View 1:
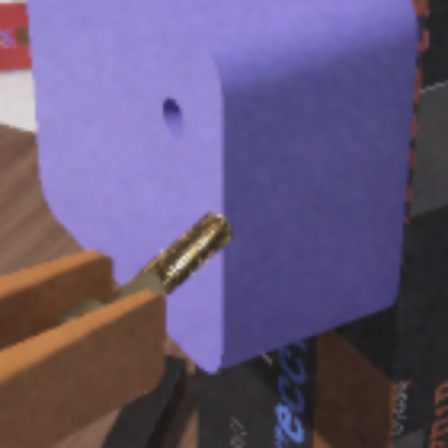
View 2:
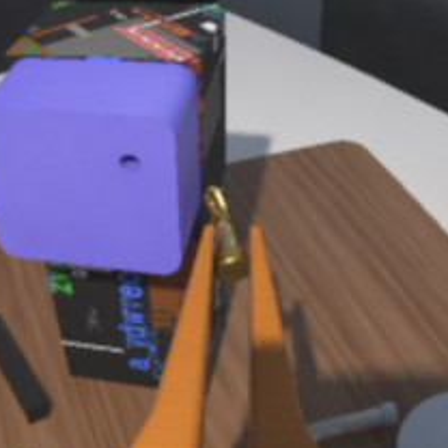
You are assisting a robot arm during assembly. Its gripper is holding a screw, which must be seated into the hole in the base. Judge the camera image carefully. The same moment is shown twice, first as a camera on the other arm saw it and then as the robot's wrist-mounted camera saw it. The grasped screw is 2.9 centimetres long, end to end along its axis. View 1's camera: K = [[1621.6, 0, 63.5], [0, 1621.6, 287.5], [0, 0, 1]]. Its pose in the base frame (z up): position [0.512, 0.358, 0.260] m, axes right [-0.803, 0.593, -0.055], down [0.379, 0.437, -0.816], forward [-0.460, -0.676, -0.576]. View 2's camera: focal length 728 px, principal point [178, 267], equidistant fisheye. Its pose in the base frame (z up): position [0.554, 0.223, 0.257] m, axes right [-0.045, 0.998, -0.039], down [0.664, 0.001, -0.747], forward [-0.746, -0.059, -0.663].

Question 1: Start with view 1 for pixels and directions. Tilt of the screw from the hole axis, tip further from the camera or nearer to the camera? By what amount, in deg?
12 degrees further

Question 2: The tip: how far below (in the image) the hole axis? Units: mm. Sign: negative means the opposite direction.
+16.4

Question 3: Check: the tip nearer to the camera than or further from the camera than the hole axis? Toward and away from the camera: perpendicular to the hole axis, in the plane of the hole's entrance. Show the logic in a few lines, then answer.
View 1: tip at [219, 226], hole at [173, 117]
View 2: tip at [213, 193], hole at [129, 163]
Let g be the gap along the axis, d the offset away from view 1's camera, and s the offset downward in view 1
s ≈ 16.4 mm
In view 1 it looks -1.8 mm out along the axis: 0.9 g + 0.43 d - 0.02 s = -1.8
In view 2 it looks 23.9 mm across the axis (right is positive): -0.49 d + 0.87 s = 23.9
Solving: g = 7.8 mm, d = -19.7 mm
Final answer: Nearer

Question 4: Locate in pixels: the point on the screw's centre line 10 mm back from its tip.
[171, 267]

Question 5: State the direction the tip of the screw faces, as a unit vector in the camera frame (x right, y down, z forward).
[0.67, -0.56, 0.49]

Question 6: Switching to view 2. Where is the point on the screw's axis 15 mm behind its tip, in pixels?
[223, 232]

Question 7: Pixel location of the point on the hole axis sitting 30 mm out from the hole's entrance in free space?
[99, 228]

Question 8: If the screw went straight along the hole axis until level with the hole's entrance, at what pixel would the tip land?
[218, 177]

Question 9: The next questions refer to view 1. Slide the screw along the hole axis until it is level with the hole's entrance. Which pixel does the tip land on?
[268, 210]
